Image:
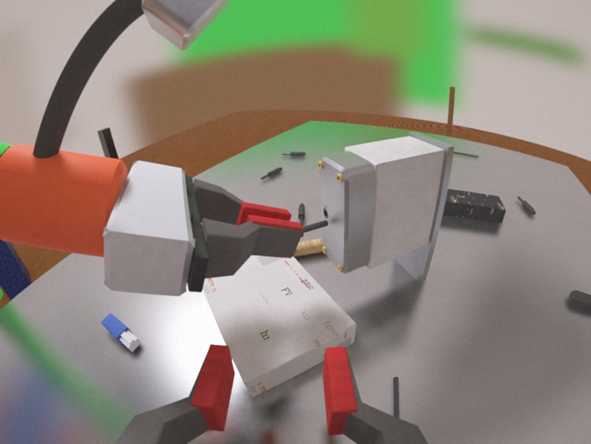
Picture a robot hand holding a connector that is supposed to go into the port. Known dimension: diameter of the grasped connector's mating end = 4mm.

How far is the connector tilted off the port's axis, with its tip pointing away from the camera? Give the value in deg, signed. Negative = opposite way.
-3

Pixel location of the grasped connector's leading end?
[327, 222]

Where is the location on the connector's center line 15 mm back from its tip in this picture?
[305, 229]

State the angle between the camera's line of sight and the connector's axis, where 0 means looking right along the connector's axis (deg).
71°

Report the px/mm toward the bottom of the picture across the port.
1.5

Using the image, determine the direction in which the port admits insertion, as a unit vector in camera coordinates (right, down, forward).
[0.92, -0.28, 0.27]

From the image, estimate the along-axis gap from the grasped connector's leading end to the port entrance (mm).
1.3 mm

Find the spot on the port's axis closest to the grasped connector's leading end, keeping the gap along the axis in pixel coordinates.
[323, 213]

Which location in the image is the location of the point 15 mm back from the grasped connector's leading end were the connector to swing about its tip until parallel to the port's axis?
[306, 229]

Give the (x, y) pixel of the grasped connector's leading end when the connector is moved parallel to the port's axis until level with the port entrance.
[329, 222]

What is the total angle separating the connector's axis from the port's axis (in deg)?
3°
